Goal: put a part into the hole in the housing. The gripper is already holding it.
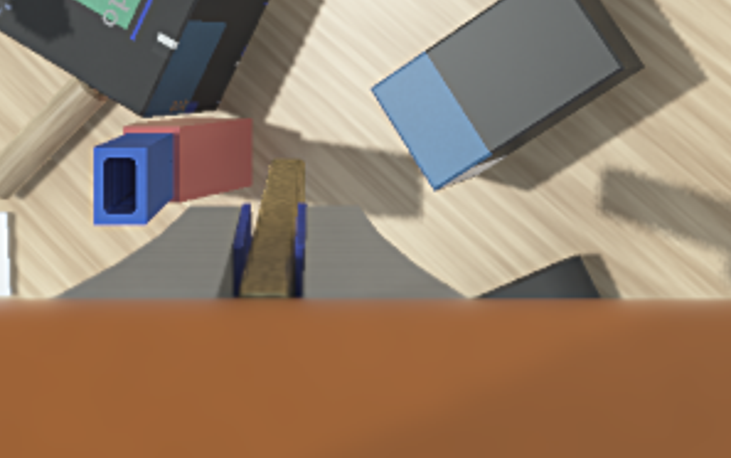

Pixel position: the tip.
[287, 189]
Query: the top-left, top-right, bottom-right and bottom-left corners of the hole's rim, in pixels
[103, 157], [135, 157], [136, 214], [103, 214]
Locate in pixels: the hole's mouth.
[119, 185]
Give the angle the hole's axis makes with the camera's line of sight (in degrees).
10°
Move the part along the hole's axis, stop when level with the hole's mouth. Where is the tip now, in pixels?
[291, 173]
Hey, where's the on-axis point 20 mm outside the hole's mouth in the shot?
[97, 200]
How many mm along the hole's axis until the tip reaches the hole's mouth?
Can't tell exactly from nearly end-on: probably 15 to 36 mm. A look from the side would settle it.
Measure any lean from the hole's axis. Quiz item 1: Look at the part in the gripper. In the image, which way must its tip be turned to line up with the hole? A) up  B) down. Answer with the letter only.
B
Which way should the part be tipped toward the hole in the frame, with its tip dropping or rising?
dropping
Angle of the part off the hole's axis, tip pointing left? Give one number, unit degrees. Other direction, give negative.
-1
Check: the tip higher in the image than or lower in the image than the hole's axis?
Higher
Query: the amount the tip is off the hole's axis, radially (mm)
26.1 mm
